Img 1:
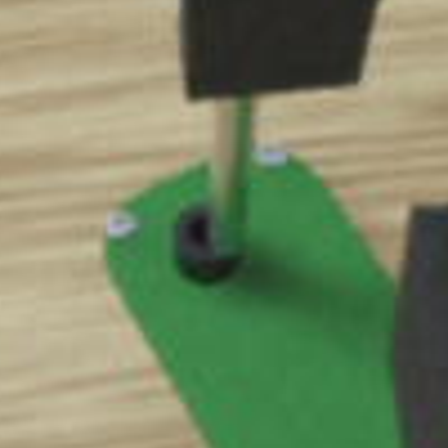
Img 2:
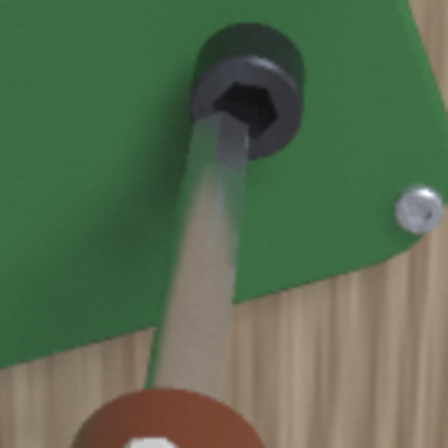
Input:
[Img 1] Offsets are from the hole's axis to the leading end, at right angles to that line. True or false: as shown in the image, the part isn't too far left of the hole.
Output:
True
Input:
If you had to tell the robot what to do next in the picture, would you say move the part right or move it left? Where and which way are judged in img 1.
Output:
I'd say move it left.
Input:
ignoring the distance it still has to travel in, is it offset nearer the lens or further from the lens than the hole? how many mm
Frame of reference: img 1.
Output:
nearer the lens, 1.7 mm
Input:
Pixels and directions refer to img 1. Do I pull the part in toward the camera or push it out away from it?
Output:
Push it out away from the camera, 1.7 mm.
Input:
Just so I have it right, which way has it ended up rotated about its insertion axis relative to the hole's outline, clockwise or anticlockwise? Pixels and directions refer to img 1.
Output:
Clockwise
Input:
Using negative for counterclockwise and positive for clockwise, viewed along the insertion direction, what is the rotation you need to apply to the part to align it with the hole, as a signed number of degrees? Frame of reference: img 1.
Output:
-22°
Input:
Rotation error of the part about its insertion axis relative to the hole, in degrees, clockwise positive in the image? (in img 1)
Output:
+22
